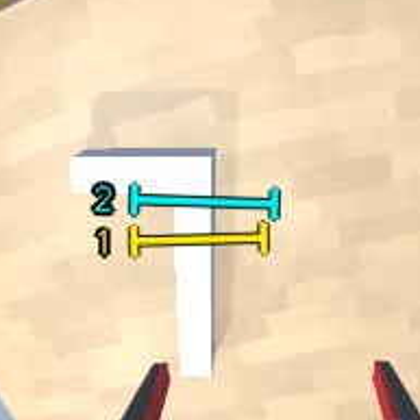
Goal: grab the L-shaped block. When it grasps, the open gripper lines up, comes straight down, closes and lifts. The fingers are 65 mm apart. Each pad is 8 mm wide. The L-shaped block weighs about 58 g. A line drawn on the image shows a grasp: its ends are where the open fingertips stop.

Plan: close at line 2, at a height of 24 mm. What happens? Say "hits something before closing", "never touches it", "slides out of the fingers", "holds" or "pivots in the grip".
never touches it
